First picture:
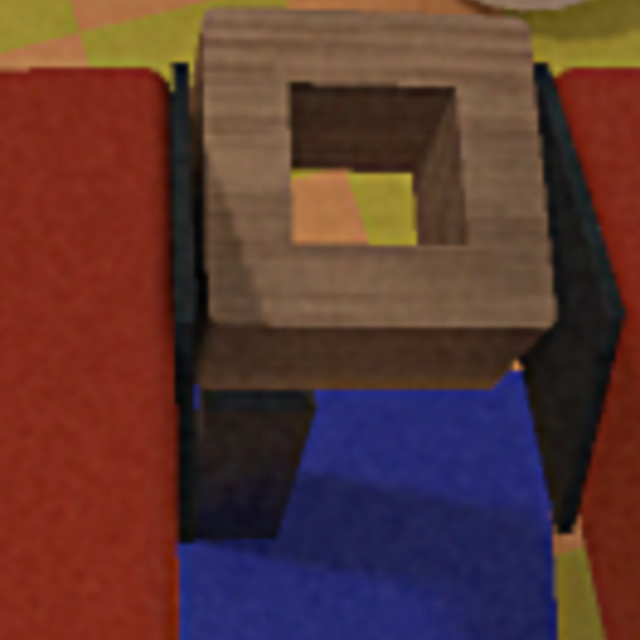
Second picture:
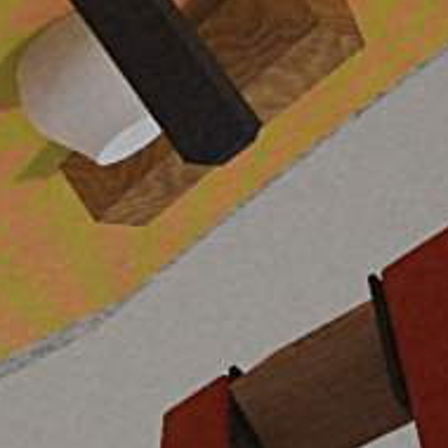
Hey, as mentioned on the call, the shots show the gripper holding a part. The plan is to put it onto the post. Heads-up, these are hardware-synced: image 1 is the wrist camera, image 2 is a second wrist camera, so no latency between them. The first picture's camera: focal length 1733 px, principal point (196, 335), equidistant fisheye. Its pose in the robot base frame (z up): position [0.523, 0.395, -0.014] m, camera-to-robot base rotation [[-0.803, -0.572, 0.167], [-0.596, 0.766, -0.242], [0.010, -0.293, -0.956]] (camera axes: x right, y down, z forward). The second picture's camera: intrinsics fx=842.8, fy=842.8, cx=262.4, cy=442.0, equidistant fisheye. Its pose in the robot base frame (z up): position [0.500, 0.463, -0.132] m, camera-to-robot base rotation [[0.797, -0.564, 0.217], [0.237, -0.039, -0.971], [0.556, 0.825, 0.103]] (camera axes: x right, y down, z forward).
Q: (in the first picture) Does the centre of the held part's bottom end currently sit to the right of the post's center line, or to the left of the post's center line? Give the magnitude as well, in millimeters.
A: 4.4 mm right
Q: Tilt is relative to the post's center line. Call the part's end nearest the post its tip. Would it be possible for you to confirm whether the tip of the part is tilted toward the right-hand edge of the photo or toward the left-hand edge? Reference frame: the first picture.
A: It is tilted toward the left-hand edge.
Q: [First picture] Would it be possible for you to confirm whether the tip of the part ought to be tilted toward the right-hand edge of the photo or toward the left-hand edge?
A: It ought to be tilted toward the right-hand edge.
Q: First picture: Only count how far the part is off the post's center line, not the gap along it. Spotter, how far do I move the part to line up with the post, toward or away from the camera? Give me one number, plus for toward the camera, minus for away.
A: +1.1 mm
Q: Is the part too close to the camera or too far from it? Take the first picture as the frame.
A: Too far
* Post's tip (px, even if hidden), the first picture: (259, 351)
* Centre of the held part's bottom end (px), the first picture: (340, 242)
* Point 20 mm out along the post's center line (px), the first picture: (272, 274)
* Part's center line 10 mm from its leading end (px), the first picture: (364, 190)
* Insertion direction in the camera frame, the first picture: [-0.01, 0.29, 0.96]
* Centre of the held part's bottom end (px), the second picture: (315, 333)
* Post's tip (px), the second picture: (232, 153)
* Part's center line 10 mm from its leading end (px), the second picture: (351, 396)
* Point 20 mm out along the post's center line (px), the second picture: (315, 274)
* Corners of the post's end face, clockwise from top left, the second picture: (208, 166), (241, 140), (255, 141), (223, 165)
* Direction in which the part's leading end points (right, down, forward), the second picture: [-0.50, -0.86, -0.13]
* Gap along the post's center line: 26.6 mm
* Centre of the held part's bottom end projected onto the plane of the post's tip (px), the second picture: (207, 172)
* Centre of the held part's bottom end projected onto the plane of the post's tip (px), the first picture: (312, 350)
